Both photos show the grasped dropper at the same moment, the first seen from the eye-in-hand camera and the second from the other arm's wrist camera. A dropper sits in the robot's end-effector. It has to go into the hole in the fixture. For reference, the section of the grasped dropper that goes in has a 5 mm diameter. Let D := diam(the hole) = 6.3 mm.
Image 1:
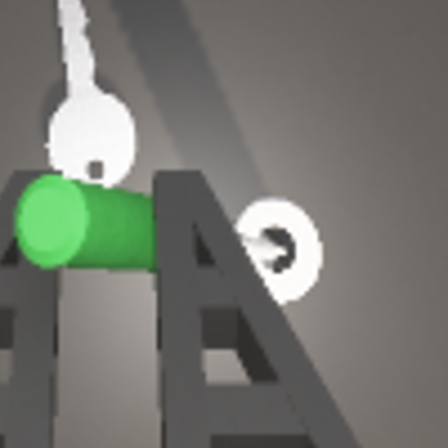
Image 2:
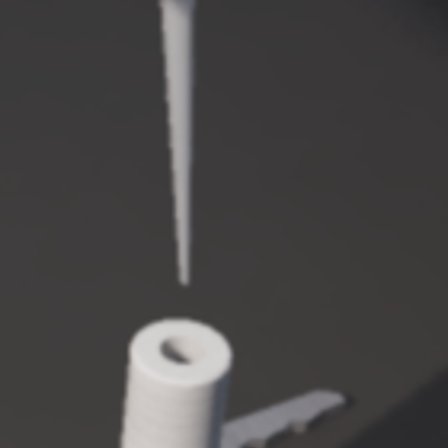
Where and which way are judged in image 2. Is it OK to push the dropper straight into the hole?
No. Tilt the dropper's back end 7° right and 16° towards the camera, pivoting on its tip. Shift the dropper 0.5 mm right. Then push it straight in.
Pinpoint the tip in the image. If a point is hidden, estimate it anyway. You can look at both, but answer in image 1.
(281, 251)
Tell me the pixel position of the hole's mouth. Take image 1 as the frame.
(276, 248)
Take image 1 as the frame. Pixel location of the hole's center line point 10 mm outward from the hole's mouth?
(280, 247)
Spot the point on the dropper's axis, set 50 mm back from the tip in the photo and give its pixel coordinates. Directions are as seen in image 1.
(171, 236)
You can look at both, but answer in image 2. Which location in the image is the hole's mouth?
(181, 350)
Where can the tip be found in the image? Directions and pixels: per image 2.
(185, 282)
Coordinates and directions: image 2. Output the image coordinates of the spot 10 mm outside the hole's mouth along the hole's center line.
(188, 289)
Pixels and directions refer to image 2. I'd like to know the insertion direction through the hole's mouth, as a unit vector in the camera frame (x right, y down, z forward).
[-0.08, 0.90, 0.43]
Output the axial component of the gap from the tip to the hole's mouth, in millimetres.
11.3 mm
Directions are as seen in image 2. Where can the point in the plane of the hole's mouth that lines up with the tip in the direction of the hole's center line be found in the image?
(177, 350)
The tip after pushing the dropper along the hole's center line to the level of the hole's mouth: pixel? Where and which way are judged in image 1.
(276, 252)
